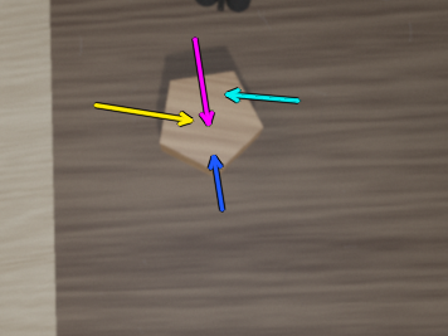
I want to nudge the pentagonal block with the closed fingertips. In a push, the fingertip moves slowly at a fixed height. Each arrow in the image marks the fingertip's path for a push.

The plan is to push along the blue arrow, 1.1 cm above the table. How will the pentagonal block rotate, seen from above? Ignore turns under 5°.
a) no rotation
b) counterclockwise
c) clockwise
a
